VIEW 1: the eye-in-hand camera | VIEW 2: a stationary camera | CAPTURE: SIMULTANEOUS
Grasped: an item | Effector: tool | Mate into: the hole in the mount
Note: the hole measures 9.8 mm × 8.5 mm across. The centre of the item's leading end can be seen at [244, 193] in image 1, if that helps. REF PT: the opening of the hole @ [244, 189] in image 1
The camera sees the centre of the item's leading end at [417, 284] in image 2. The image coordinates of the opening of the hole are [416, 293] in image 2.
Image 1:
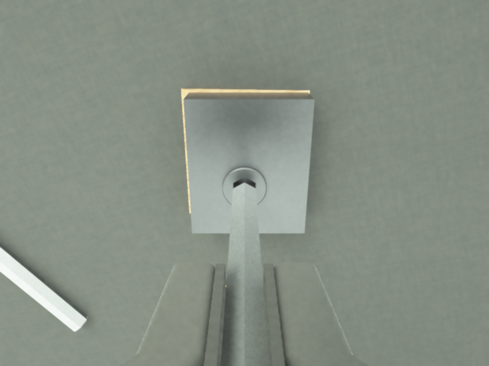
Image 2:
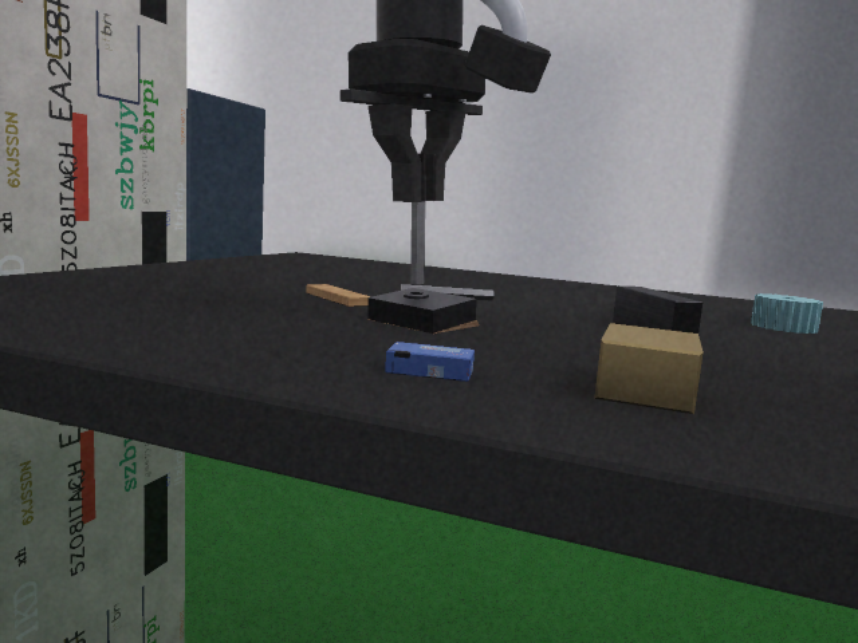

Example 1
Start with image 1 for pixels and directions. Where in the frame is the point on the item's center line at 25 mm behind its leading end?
[244, 230]
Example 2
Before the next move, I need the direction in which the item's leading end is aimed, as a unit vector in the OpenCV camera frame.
[0.00, -0.40, 0.92]
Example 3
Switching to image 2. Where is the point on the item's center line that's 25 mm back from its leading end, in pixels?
[418, 245]
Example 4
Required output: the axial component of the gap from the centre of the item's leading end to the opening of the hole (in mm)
6.2 mm
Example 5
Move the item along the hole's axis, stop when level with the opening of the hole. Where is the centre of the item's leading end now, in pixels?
[417, 293]
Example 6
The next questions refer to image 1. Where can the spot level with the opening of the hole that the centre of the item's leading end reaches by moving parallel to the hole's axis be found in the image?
[244, 186]
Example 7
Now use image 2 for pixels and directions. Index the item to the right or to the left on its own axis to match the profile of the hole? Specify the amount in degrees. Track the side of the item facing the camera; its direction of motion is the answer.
0.0°
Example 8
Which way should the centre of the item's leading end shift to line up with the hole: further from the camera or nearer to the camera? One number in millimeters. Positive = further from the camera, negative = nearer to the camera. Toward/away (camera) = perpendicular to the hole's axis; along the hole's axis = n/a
0.6
